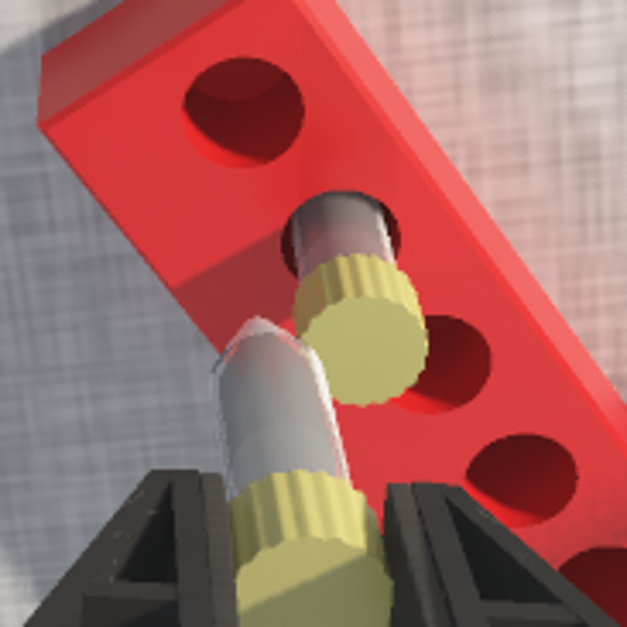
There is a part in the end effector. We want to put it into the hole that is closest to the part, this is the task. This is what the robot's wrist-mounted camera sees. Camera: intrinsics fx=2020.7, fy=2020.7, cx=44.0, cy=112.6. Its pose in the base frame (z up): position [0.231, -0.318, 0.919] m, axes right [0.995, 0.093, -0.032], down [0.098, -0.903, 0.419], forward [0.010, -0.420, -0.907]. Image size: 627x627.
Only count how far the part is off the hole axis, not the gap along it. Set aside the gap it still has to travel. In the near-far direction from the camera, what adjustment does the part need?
Move it nearer the camera.
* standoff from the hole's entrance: 36.2 mm
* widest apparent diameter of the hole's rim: 123 px
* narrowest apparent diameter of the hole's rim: 110 px
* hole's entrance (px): (242, 113)
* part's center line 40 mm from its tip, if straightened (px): (286, 574)
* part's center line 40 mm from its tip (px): (304, 573)
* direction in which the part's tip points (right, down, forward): [0.00, -0.42, 0.91]
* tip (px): (256, 329)

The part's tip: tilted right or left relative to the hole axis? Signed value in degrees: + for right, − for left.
-2

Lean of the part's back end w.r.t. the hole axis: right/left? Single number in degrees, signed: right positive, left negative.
2

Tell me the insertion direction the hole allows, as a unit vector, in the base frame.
[0.00, 0.00, -1.00]

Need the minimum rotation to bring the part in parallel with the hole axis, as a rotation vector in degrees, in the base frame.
[0, -2, 0]

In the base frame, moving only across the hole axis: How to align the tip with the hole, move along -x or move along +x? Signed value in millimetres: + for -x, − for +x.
0.3
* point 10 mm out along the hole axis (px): (248, 150)
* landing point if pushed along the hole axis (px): (237, 171)

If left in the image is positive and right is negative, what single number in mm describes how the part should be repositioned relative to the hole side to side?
-1.5 mm

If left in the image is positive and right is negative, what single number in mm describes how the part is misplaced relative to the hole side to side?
+1.5 mm
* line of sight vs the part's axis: 31 degrees
